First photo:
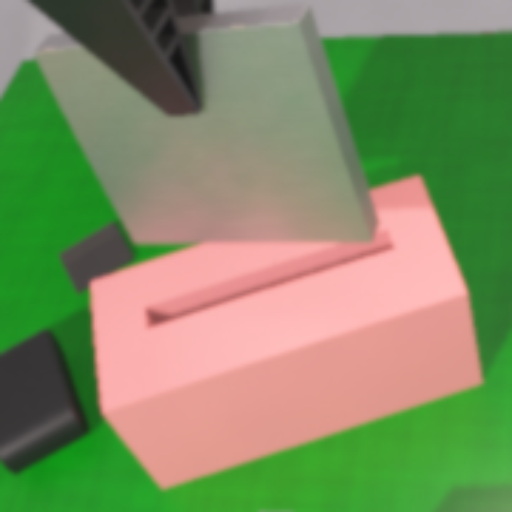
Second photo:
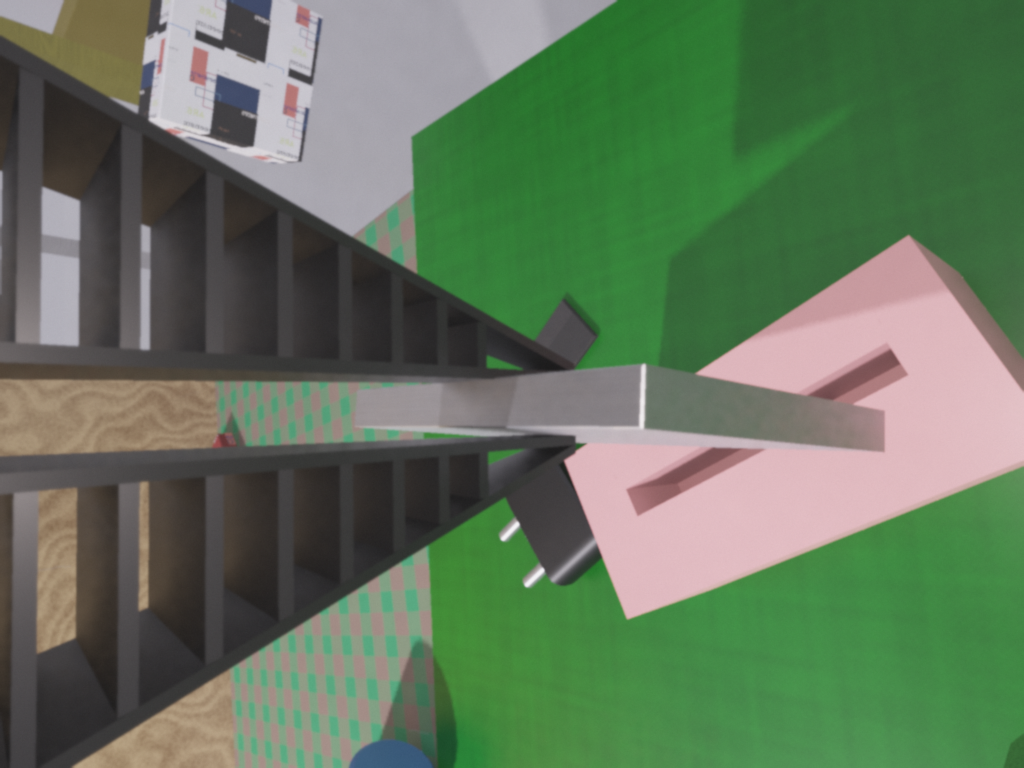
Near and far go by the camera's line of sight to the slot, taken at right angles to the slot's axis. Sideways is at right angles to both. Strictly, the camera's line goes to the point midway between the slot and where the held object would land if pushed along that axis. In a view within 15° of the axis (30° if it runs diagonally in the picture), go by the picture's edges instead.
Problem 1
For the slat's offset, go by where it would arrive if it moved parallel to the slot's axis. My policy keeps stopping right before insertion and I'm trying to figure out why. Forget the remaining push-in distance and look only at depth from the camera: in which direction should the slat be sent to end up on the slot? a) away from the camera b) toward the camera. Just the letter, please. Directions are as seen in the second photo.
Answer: b

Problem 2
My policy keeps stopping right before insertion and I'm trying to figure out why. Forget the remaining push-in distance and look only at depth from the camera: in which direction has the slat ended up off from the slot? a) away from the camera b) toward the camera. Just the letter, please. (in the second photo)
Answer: a

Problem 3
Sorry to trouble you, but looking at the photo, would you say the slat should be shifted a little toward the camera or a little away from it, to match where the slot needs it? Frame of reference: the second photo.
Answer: toward

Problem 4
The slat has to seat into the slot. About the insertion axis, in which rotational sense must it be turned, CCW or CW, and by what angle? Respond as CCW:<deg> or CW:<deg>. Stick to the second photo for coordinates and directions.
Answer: CCW:28

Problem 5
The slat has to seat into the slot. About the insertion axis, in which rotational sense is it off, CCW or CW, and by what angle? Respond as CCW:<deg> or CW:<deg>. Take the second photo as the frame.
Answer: CW:28

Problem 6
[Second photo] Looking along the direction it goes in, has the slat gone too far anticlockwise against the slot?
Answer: No

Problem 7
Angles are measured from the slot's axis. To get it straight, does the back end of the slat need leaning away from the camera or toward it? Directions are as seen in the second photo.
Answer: Toward the camera

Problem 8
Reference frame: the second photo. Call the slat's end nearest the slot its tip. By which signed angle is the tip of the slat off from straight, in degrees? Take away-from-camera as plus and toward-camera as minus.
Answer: -6°

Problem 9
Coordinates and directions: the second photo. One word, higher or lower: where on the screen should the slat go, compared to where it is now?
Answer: lower

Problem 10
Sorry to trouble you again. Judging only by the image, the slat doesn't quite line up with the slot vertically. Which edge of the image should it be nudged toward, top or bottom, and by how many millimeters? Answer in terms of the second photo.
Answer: Bottom, 2.4 mm

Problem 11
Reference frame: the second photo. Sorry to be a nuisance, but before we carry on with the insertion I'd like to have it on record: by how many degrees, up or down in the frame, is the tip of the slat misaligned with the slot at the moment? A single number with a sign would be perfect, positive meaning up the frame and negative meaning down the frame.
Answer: -4°

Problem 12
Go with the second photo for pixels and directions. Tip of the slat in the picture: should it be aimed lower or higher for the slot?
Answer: higher
